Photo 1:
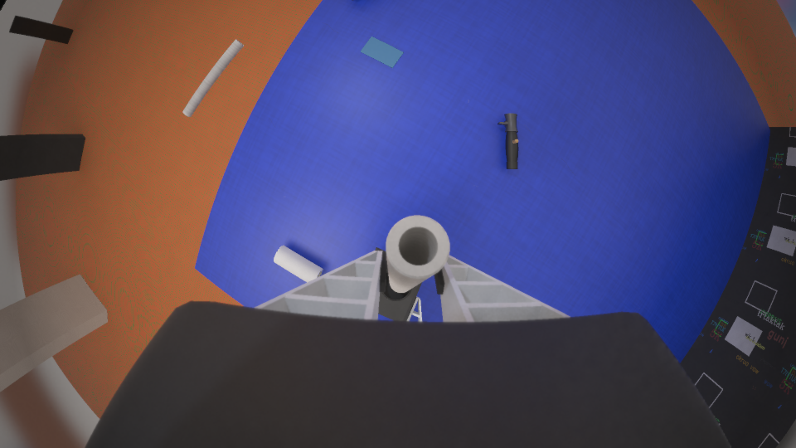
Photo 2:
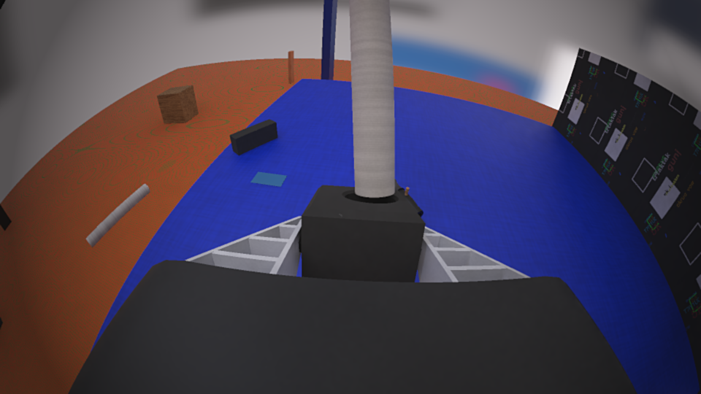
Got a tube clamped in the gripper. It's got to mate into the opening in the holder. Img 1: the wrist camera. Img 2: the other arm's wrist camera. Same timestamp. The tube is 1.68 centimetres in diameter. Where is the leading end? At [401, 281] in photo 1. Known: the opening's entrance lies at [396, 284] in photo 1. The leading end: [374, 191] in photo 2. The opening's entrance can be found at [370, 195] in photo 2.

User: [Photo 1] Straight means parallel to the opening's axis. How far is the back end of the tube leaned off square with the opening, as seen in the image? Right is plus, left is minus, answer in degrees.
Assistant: -6°
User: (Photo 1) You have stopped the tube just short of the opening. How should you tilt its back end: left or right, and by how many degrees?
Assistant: Right, 6°
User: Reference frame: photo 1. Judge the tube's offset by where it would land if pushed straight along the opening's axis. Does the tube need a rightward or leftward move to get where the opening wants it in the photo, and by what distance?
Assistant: Leftward, 3.3 mm
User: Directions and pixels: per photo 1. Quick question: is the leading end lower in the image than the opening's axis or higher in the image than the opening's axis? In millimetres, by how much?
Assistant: higher, 2.5 mm
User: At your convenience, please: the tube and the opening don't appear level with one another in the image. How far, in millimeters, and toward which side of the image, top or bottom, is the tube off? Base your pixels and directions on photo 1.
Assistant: Toward the top, 2.5 mm
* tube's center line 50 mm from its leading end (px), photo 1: [404, 274]
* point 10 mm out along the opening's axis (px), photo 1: [398, 284]
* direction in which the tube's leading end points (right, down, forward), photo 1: [-0.05, 0.23, 0.97]
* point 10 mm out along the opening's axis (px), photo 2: [372, 171]
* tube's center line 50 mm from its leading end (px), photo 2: [372, 72]
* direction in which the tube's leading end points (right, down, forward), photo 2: [0.03, 0.95, 0.31]
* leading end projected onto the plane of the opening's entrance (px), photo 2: [374, 194]
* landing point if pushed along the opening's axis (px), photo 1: [400, 281]
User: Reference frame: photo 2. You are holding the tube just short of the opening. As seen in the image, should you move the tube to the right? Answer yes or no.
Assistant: No
